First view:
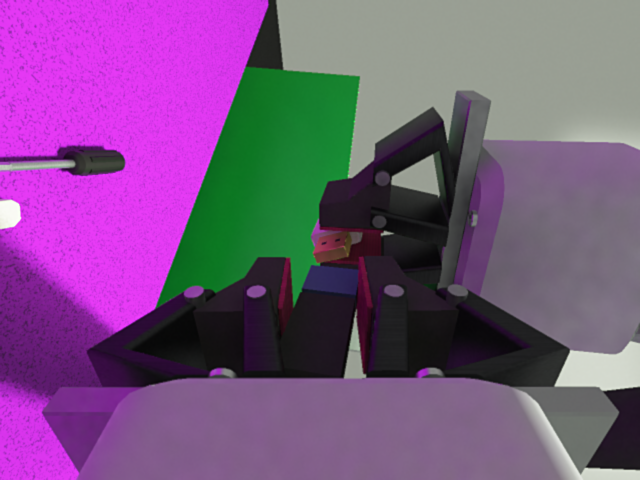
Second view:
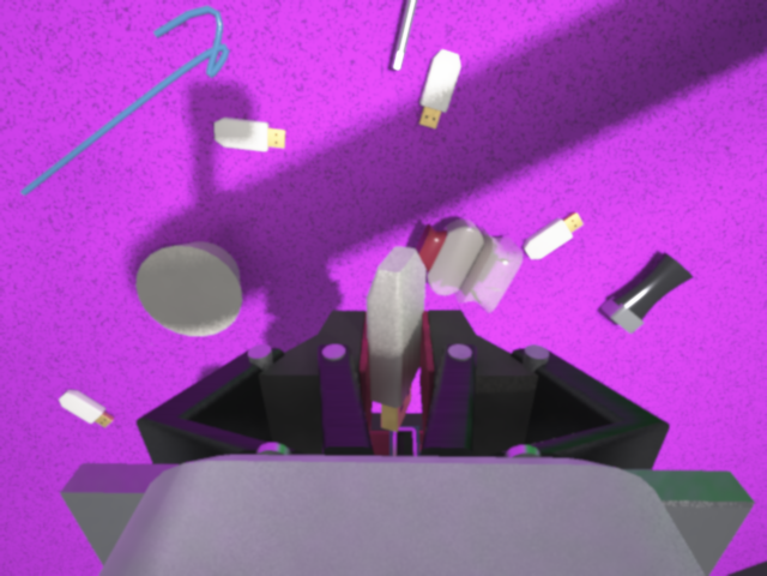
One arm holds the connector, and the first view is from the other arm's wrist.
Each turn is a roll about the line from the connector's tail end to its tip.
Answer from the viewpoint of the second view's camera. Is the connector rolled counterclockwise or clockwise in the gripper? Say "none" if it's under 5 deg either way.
Clockwise
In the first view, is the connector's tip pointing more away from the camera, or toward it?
Toward
